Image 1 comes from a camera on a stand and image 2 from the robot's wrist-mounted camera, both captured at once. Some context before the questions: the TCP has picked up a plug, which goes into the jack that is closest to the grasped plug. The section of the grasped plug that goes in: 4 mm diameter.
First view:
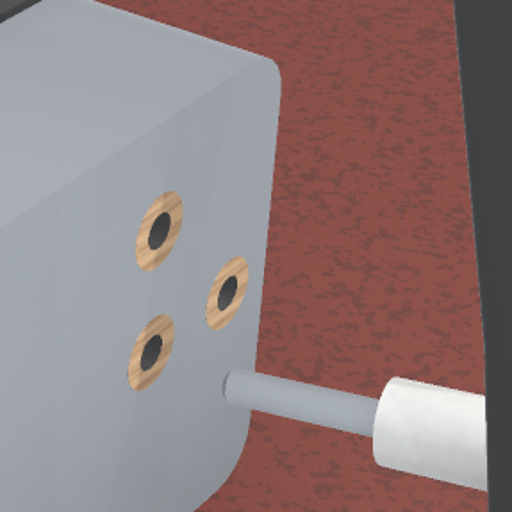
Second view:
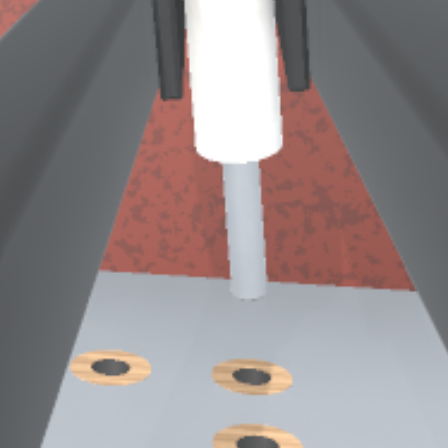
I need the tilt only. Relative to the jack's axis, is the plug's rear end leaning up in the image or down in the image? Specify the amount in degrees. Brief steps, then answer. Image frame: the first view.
Leading end at (227, 384)
20 mm back along its center line: (407, 425)
If it were straight, that would be at (395, 459)
The difference has a component of 36.1 px up in the image
At about 9.63 px/mm, that's 36.1 / 9.63 = 3.7 mm
Its rear end leans asin(3.7 / 20) = 11° that way, so its leading end points down in the image
So: up, 11°
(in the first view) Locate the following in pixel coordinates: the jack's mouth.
(151, 352)
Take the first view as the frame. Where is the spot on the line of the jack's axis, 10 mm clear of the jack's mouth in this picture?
(228, 387)
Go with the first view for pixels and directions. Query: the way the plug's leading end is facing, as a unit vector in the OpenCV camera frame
[-0.81, -0.11, 0.58]
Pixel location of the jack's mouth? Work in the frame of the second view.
(251, 376)
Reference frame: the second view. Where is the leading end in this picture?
(249, 295)
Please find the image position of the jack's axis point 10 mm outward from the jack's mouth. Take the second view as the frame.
(258, 291)
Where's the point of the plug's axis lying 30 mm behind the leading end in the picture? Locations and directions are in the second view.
(231, 39)
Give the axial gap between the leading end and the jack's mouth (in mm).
9.4 mm
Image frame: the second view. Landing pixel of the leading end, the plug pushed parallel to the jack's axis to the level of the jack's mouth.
(244, 374)
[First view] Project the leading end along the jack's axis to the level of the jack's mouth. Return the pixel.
(155, 352)
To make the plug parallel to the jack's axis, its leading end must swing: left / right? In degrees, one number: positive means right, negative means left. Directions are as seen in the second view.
-7
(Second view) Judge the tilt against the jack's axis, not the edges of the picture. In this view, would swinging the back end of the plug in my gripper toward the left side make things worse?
Yes
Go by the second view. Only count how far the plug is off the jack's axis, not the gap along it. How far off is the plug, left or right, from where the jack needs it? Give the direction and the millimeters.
0.9 mm left
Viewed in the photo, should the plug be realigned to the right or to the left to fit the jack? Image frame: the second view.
Right
